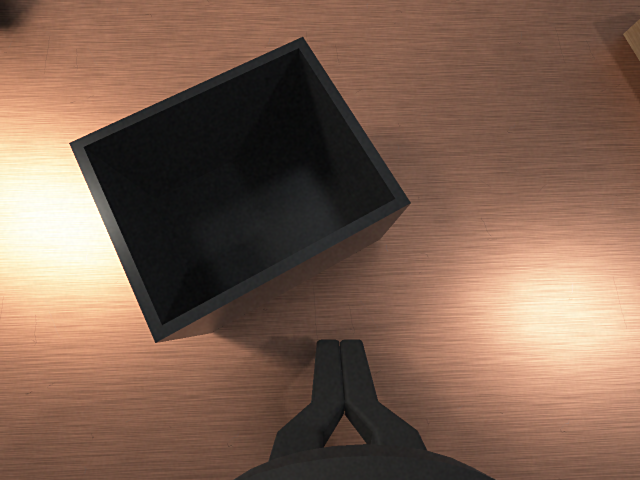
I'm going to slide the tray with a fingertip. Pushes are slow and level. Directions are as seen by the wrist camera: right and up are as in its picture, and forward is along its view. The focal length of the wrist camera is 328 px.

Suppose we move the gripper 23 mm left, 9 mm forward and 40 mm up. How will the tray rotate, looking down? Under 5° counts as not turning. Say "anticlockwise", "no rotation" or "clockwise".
no rotation

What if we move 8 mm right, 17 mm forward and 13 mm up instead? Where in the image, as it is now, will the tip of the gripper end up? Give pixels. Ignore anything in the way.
[353, 309]

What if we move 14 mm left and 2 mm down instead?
[306, 352]
